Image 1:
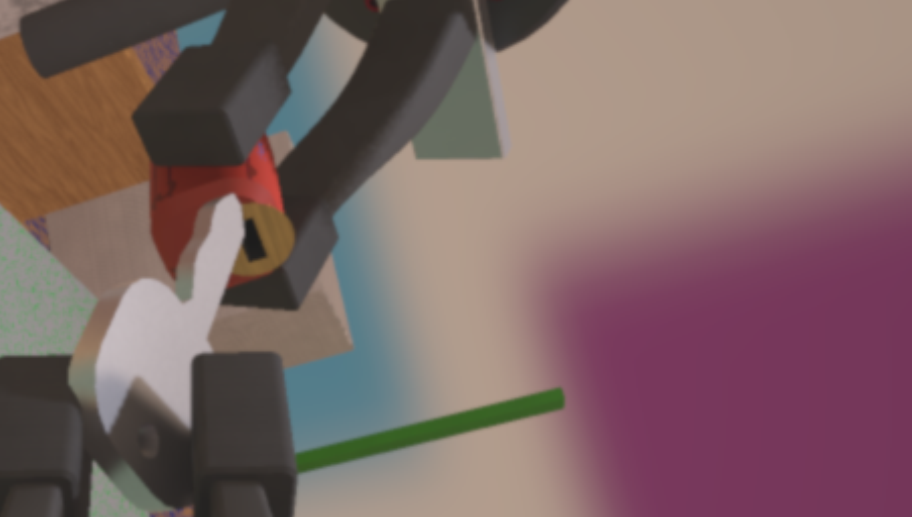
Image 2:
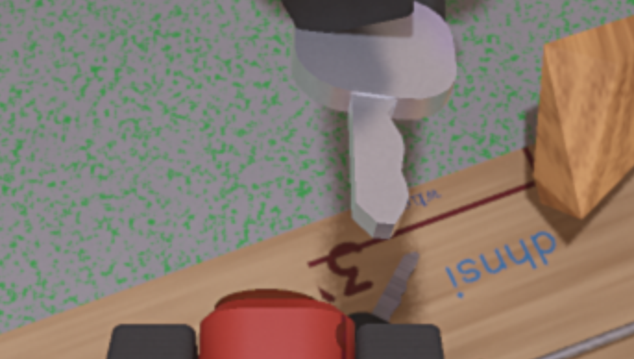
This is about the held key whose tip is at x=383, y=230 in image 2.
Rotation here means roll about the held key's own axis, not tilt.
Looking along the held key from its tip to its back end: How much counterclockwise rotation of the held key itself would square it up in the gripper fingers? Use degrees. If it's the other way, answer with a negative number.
30

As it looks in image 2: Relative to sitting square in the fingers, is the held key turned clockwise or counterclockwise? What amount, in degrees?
30 degrees clockwise

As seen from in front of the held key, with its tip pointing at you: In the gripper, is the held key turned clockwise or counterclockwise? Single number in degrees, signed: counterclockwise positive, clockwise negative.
-30
